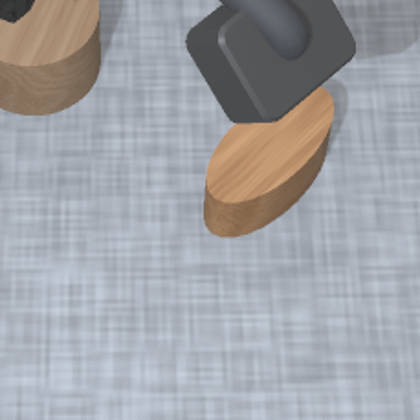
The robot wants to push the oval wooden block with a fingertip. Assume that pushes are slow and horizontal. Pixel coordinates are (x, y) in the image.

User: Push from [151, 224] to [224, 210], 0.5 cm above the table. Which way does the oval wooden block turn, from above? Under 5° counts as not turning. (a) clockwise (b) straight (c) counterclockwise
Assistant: c
